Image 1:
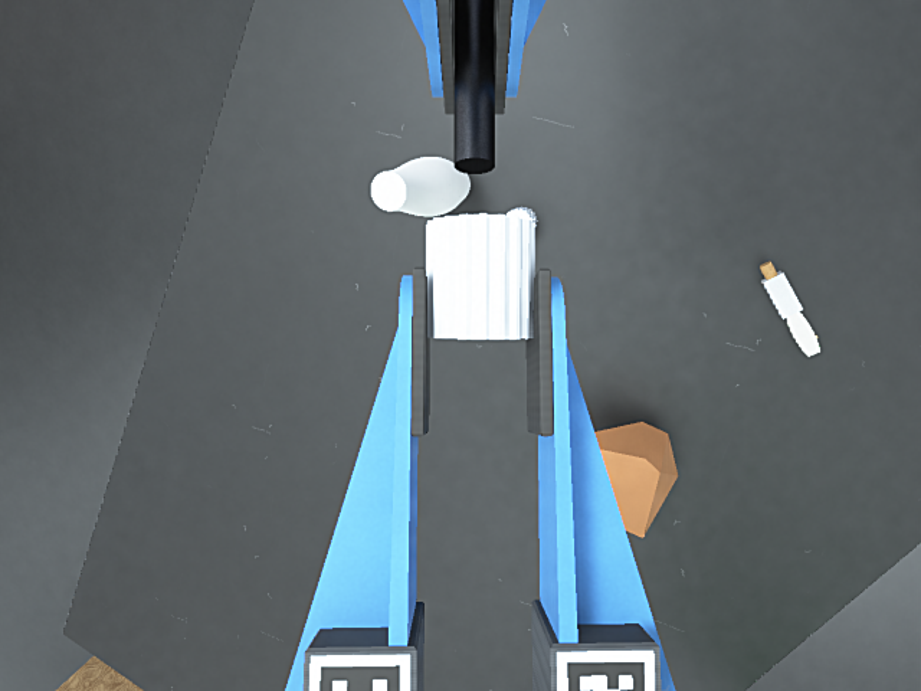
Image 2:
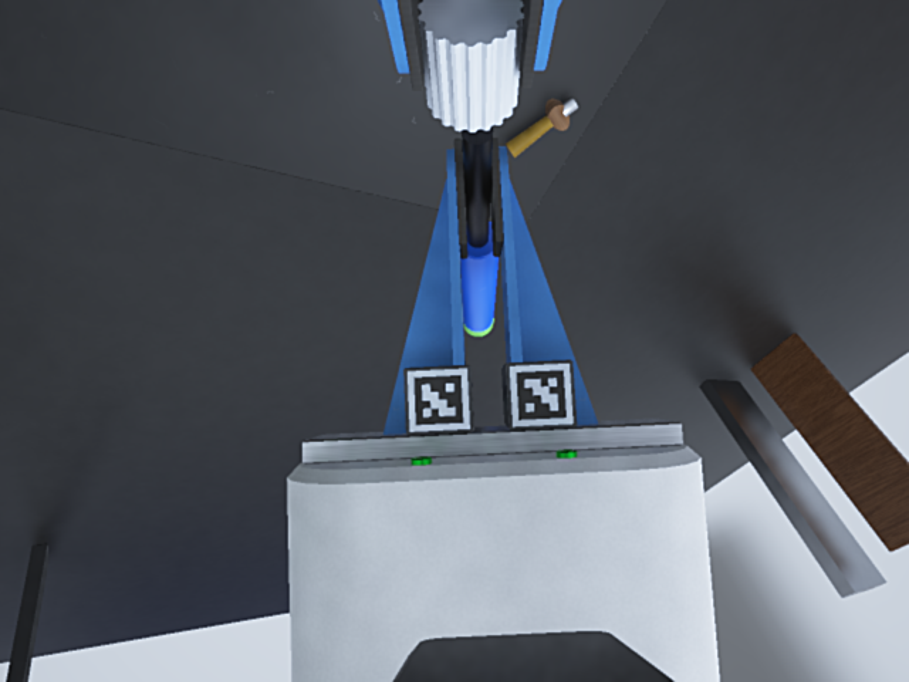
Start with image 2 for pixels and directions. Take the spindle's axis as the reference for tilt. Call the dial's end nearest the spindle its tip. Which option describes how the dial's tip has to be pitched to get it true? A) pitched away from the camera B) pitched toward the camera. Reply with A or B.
A
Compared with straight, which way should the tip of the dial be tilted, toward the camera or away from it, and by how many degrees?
Away from the camera, 7°
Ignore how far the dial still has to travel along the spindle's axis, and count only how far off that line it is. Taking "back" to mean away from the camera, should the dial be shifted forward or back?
forward
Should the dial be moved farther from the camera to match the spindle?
No
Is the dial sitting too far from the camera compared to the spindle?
Yes
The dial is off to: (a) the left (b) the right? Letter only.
a
